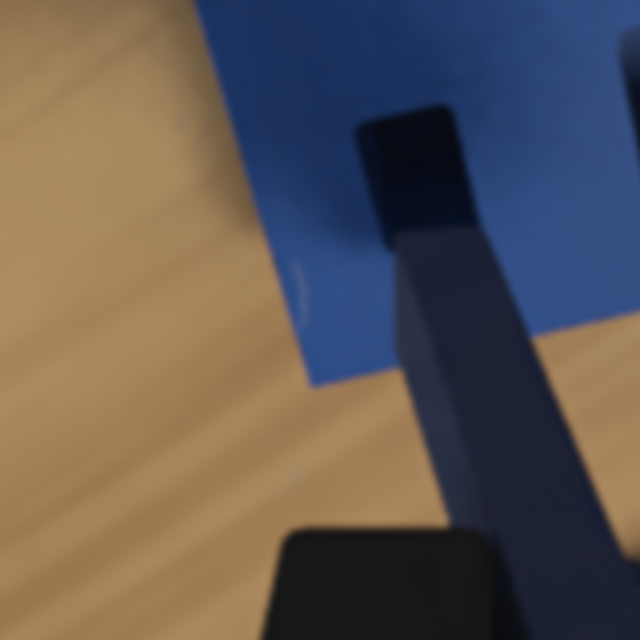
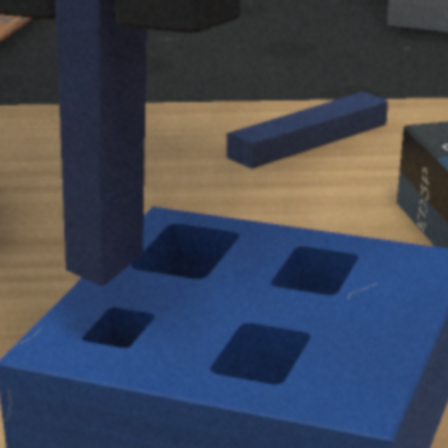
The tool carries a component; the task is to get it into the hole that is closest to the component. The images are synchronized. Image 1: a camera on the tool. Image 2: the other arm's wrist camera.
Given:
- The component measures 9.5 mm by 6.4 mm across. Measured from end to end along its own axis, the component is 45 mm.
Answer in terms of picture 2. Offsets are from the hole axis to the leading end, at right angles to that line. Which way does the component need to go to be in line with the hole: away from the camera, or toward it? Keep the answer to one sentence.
It needs to go away from the camera.
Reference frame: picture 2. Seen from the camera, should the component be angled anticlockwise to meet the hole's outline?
Yes
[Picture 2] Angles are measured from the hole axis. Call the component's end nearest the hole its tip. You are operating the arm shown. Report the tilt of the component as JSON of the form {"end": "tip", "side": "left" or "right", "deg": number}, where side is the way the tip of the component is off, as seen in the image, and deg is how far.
{"end": "tip", "side": "left", "deg": 2}
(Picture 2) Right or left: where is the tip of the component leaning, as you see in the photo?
left
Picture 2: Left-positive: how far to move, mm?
-1.4 mm
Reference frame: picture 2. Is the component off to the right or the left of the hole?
It's off to the left.
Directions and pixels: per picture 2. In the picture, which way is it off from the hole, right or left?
left
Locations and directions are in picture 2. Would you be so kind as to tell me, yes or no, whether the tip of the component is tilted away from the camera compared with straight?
Yes
